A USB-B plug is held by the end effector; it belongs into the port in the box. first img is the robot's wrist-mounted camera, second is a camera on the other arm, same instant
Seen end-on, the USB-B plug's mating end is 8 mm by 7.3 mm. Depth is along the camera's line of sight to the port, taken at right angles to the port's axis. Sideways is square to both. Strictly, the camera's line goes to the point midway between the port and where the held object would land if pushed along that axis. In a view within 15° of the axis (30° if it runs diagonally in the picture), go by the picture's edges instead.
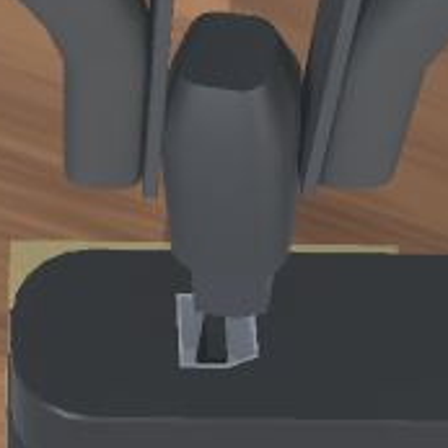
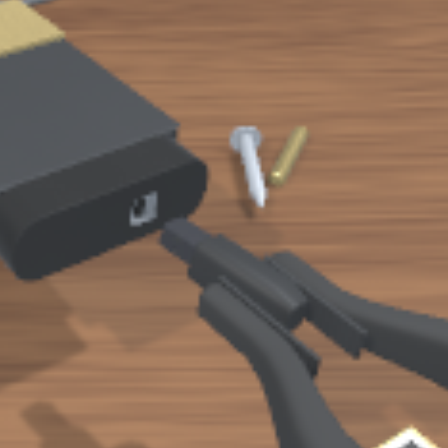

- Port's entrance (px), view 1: (217, 330)
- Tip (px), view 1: (236, 285)
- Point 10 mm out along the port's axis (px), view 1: (226, 284)
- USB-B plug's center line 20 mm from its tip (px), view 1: (232, 180)
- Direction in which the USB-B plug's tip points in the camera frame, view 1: [0.11, 0.56, 0.82]
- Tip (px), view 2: (169, 231)
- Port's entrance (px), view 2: (143, 209)
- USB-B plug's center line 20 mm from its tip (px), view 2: (229, 272)
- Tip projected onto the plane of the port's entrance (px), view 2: (141, 207)
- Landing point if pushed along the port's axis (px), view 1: (224, 340)

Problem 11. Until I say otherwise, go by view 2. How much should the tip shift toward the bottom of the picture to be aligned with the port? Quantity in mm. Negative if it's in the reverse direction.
0

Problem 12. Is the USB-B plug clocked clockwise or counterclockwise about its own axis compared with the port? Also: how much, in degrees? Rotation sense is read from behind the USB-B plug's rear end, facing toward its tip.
14° clockwise

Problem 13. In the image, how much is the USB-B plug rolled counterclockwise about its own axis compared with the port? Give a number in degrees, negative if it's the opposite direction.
-14

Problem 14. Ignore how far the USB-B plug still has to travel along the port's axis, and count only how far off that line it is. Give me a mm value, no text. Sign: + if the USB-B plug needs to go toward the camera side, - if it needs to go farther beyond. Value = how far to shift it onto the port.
-1

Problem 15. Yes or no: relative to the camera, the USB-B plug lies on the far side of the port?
No

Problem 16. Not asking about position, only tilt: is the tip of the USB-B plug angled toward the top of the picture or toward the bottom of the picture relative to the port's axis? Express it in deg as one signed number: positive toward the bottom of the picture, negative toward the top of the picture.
7

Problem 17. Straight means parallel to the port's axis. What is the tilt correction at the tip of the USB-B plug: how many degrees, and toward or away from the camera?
4° away from the camera

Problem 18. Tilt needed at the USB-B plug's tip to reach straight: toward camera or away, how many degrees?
Away, 4°

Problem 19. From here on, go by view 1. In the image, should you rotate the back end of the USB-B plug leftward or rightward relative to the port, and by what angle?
Rightward, 7°
